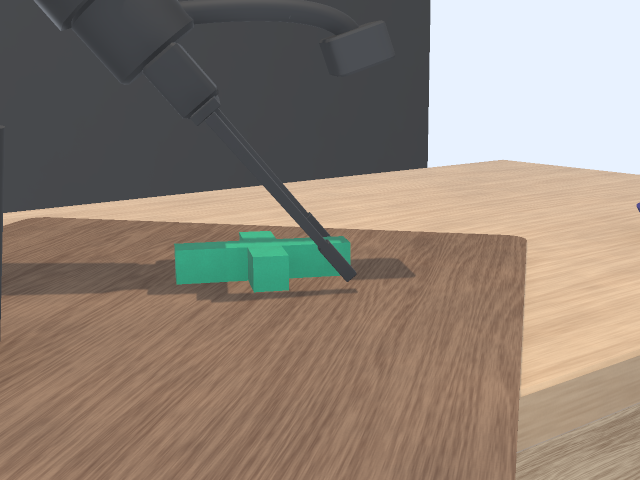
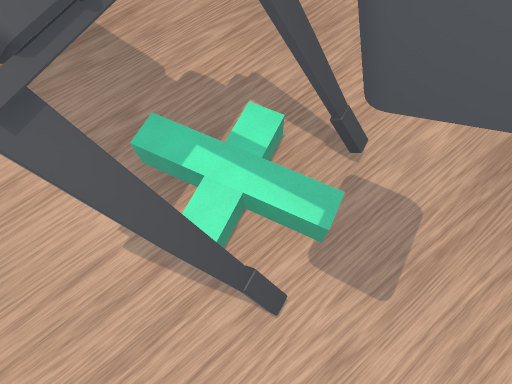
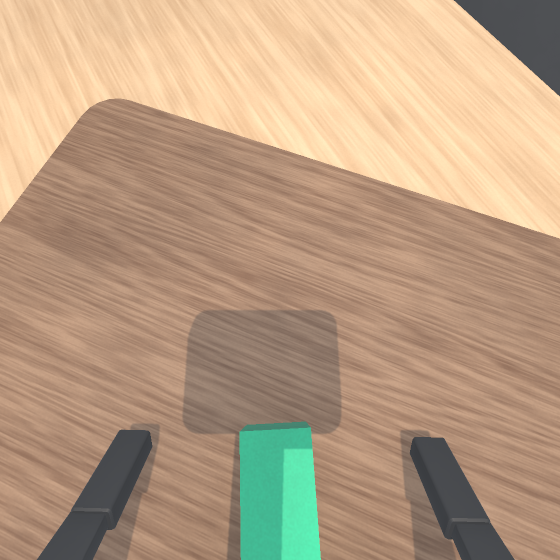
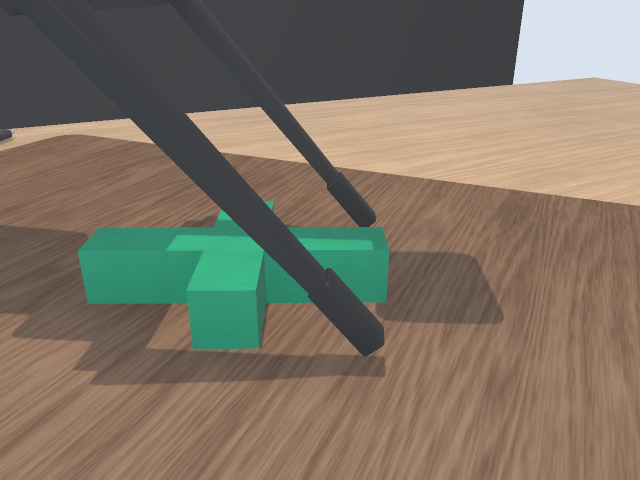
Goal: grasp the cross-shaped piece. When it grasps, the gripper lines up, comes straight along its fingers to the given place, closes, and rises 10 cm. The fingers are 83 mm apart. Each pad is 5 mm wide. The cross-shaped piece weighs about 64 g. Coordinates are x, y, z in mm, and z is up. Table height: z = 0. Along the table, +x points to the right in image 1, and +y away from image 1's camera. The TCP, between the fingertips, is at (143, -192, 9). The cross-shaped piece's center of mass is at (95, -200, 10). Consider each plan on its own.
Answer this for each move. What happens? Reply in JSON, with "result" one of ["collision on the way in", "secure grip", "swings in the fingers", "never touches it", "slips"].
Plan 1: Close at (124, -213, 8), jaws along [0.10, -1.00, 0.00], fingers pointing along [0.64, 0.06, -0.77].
{"result": "secure grip"}
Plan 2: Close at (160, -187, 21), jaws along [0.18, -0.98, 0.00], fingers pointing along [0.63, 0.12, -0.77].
{"result": "never touches it"}
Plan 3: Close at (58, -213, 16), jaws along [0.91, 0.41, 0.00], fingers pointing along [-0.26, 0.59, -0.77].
{"result": "collision on the way in"}
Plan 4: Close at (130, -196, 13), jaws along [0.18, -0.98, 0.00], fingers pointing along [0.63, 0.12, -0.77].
{"result": "secure grip"}
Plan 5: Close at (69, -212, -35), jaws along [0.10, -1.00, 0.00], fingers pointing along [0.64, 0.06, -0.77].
{"result": "collision on the way in"}
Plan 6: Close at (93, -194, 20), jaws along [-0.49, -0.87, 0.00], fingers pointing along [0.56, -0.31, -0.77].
{"result": "slips"}
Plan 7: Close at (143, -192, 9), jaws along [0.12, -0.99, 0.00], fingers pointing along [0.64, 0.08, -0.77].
{"result": "secure grip"}
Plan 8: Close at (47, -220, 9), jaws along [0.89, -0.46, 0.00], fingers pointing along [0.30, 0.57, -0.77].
{"result": "slips"}
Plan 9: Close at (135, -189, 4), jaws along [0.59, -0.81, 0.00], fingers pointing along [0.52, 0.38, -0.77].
{"result": "collision on the way in"}
